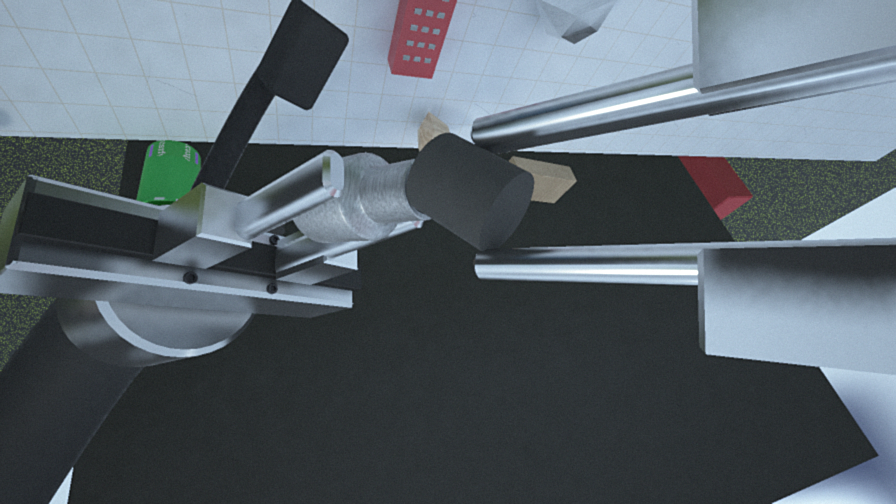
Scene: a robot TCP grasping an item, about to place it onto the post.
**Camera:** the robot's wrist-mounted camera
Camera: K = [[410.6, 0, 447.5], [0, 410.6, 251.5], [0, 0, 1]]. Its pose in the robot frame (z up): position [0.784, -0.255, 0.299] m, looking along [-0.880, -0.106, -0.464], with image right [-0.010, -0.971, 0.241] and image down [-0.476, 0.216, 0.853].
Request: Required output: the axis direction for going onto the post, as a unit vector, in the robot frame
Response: [-0.53, 0.71, -0.46]

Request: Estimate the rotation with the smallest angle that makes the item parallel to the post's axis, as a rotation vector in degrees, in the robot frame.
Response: [19, 23, 13]

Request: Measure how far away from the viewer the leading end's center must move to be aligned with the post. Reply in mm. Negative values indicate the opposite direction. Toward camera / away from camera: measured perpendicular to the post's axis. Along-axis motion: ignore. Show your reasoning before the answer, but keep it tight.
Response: Leading end at [435, 171], post at [424, 189]
Gap along the axis ≈ 7.5 mm
Pushed straight on, it lands at [413, 175]
Its miss has a component of 8.7 px toward the viewer
Scale that way ≈ 2.31 px/mm
Offset = 8.7 / 2.31 = 3.8 mm
=> 3.8

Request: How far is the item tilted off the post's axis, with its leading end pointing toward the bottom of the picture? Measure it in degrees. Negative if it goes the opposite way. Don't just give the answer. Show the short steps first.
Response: Leading end at [435, 171]
20 mm back along its center line: [495, 206]
If it were straight, that would be at [501, 160]
The difference has a component of 45.5 px toward the bottom of the picture
At about 4.23 px/mm, that's 45.5 / 4.23 = 10.8 mm
Its tail end leans asin(10.8 / 20) = 33° that way, so its leading end points toward the top of the picture
=> -33

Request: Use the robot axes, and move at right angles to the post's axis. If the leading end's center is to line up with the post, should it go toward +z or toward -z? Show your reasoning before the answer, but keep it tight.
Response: Move toward the bottom of the picture ≈ 4.2 mm, along [-0.62, 0.04, 0.79]
Move away from the viewer ≈ 3.8 mm, along [-0.58, -0.70, -0.42]
z: 4.2 × 0.79 + 3.8 × -0.42 = 1.7 mm
=> +z
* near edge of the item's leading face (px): [407, 175]
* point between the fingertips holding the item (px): [484, 200]
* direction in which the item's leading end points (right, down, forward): [-0.75, -0.51, 0.42]
